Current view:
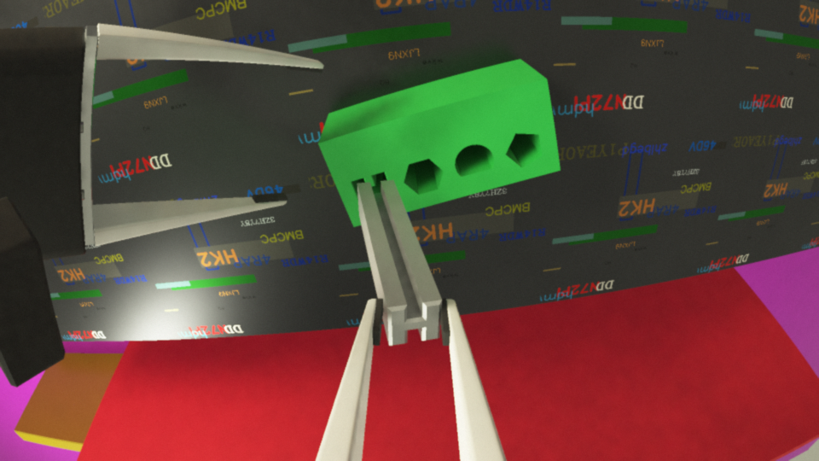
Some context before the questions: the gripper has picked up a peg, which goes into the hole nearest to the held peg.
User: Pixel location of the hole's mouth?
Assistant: (373, 191)
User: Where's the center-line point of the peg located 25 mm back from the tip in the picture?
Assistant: (382, 219)
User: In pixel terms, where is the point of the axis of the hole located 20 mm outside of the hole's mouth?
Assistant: (372, 208)
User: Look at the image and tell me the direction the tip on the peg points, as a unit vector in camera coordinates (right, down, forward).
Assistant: [-0.21, -0.53, 0.82]
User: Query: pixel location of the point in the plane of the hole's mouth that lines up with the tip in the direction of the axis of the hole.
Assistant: (376, 181)
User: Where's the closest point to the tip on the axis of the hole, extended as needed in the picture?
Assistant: (372, 207)
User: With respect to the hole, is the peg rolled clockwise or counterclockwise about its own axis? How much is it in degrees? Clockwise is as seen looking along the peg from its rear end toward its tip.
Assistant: 17° clockwise
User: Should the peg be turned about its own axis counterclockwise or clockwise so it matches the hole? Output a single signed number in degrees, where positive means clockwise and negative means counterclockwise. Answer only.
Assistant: -17
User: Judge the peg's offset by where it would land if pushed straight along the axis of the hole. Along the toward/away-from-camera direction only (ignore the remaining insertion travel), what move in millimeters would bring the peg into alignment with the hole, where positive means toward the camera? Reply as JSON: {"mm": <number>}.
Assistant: {"mm": -7}
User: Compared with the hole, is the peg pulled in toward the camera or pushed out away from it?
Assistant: Pulled in
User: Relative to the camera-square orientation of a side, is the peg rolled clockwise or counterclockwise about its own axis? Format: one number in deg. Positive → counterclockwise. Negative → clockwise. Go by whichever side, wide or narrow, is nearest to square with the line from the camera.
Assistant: -13
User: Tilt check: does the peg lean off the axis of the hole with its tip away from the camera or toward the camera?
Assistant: Away
